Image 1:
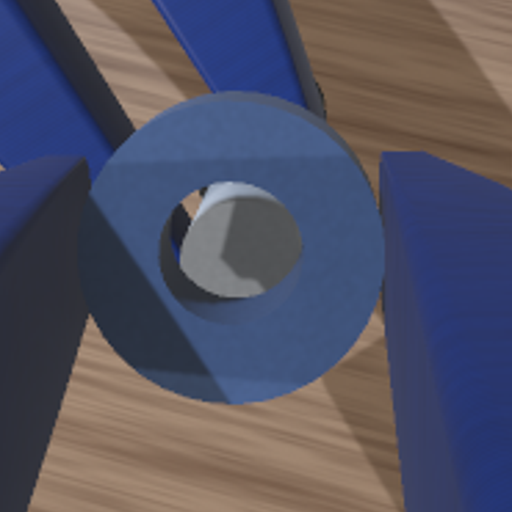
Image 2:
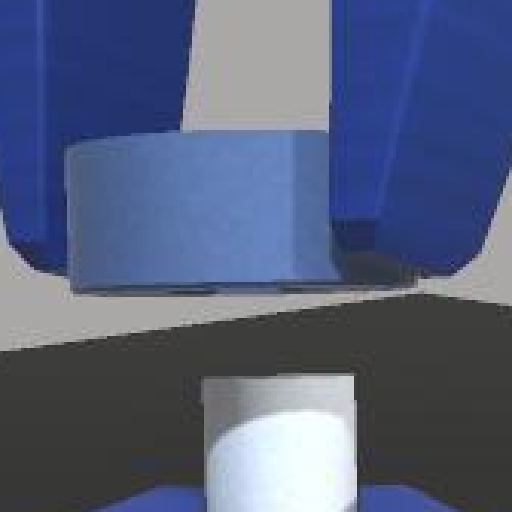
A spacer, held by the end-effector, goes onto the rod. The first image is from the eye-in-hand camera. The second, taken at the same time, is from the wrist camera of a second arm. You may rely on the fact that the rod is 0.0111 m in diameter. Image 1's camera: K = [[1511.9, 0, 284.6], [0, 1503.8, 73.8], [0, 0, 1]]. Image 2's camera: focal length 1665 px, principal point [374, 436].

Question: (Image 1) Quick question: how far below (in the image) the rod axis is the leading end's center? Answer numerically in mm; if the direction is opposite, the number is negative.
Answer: -3.8

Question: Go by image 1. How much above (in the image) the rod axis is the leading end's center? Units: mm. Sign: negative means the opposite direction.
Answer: 3.8
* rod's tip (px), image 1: [241, 261]
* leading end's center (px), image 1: [236, 232]
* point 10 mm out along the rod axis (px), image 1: [235, 284]
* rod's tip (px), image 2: [278, 376]
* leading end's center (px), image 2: [245, 291]
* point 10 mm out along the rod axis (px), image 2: [274, 240]
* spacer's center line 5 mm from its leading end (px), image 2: [243, 221]
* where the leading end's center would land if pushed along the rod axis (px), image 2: [247, 378]
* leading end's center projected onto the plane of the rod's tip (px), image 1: [240, 220]
